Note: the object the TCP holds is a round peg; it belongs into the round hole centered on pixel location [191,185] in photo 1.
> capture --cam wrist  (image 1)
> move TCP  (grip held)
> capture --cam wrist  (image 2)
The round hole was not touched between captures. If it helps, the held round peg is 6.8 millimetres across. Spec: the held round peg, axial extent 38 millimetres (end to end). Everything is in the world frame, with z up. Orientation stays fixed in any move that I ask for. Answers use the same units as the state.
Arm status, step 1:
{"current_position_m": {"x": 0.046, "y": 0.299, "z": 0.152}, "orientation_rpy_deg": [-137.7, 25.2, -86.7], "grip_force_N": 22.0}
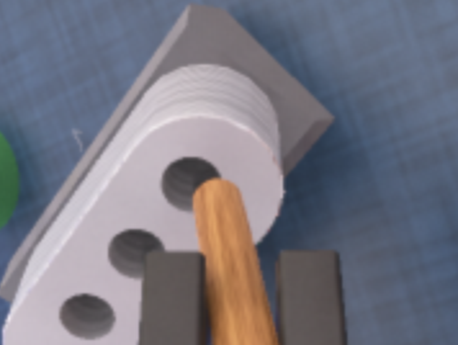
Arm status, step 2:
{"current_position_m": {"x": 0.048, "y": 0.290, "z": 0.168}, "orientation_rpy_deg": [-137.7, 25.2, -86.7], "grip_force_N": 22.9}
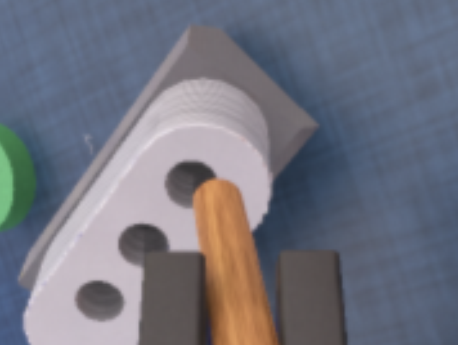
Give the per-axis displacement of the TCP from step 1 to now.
{"x": 0.002, "y": -0.009, "z": 0.016}
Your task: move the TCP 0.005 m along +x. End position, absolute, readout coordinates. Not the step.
{"x": 0.053, "y": 0.290, "z": 0.168}
